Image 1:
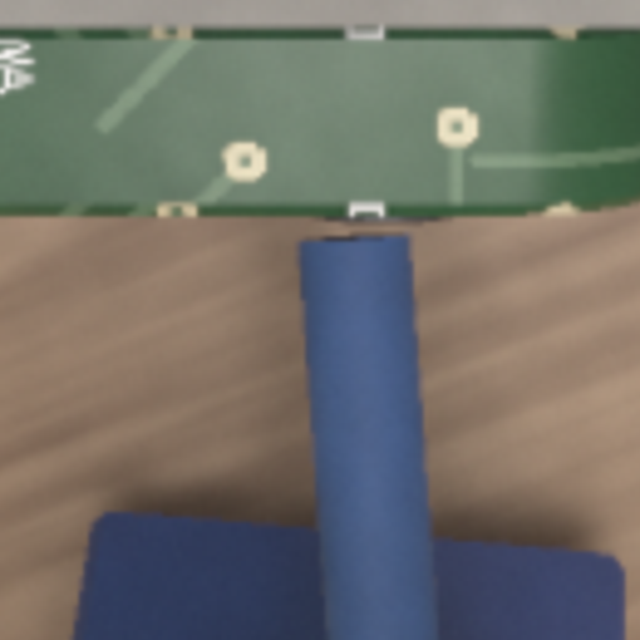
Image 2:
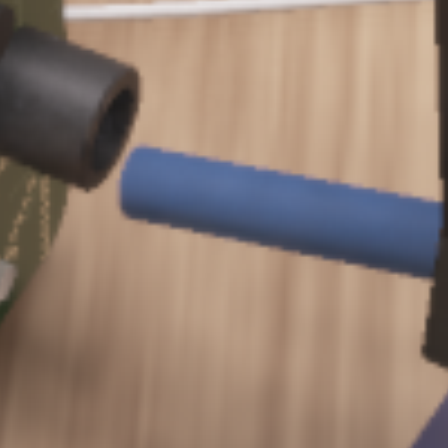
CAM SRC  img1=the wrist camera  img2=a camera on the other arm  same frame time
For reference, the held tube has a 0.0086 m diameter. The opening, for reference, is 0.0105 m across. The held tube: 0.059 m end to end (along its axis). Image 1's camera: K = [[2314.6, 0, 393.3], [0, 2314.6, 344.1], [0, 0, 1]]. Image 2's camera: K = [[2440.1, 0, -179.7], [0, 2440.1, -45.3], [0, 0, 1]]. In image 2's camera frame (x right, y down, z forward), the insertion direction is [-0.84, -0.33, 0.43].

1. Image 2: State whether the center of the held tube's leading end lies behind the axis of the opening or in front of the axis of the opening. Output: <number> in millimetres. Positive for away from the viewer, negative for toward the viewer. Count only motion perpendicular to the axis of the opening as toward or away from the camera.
2.3

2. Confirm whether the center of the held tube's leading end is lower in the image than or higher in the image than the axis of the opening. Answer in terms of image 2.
lower

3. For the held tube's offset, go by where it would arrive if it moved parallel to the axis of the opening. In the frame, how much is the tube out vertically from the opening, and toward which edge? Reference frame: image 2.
4.6 mm, toward the bottom edge

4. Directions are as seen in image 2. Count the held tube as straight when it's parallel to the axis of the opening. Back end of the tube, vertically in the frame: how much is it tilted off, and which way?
10°, up

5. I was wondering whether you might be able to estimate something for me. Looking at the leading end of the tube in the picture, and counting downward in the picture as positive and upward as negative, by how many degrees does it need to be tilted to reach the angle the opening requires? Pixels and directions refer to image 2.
-10°

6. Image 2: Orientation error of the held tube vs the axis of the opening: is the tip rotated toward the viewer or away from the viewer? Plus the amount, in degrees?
7° away

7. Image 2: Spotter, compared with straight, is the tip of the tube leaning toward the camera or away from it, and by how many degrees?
Away from the camera, 7°
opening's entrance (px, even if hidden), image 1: (383, 199)
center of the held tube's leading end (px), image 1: (353, 237)
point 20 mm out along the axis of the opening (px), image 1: (383, 456)
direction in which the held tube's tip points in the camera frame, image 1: [-0.07, -0.99, -0.09]
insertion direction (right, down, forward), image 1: [0.00, -0.95, -0.30]
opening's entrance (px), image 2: (112, 130)
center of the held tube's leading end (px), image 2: (134, 181)
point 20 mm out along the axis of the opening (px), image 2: (272, 194)
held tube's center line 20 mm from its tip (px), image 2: (298, 214)
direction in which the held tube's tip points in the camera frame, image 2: [-0.84, -0.13, 0.52]
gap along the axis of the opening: 4.1 mm
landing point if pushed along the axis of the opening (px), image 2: (103, 169)
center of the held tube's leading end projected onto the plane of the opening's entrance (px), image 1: (353, 185)

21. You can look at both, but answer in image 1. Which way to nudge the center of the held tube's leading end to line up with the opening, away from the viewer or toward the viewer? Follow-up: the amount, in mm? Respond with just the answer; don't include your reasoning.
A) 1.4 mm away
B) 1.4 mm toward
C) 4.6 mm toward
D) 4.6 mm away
C

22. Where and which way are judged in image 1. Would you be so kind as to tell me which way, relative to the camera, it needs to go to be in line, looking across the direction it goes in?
Toward the camera
